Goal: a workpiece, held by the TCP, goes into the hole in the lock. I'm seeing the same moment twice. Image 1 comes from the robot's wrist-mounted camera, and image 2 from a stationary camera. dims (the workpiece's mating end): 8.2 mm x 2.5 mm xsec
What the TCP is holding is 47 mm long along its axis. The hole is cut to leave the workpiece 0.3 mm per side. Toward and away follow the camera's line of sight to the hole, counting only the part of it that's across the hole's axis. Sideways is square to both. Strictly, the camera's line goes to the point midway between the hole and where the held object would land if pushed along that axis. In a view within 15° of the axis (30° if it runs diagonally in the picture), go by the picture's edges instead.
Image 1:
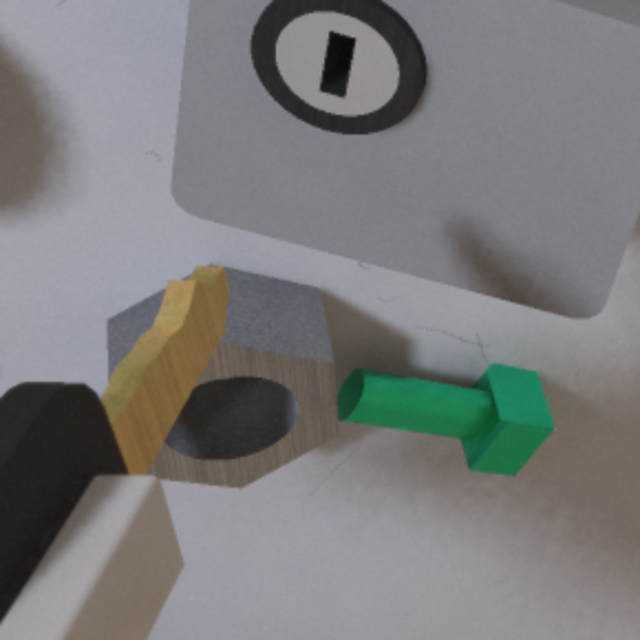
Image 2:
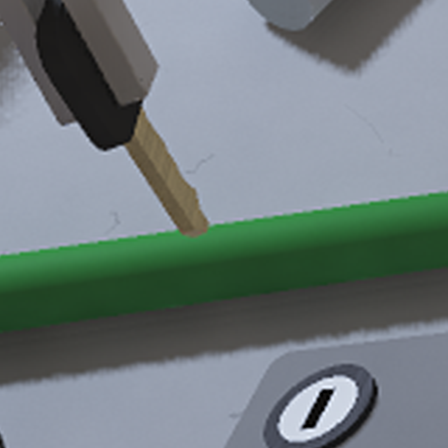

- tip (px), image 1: (213, 276)
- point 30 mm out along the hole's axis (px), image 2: (226, 278)
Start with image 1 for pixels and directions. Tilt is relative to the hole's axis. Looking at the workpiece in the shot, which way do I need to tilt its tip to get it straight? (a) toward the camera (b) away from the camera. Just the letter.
a
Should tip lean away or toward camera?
toward
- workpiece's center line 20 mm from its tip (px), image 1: (120, 431)
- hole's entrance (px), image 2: (318, 409)
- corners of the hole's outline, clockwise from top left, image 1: (329, 30), (356, 38), (345, 98), (319, 90)
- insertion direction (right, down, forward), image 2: [0.40, 0.76, 0.52]
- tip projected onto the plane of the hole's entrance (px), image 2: (321, 402)
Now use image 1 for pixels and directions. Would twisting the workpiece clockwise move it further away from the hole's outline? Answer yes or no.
No
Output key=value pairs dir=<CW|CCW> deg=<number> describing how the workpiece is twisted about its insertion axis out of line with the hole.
dir=CCW deg=19.0
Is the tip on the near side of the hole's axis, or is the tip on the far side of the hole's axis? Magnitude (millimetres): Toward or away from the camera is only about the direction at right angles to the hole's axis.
near side, 1.5 mm
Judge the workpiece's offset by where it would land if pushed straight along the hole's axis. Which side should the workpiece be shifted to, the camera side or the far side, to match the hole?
The far side, 1.5 mm.
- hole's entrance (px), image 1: (337, 64)
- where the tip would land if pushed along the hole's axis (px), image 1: (339, 54)
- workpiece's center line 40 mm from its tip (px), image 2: (75, 35)
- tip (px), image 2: (201, 230)
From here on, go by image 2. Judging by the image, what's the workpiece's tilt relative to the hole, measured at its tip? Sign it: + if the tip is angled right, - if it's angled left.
-1.9°
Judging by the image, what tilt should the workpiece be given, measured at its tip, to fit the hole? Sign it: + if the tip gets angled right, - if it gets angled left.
1.9°
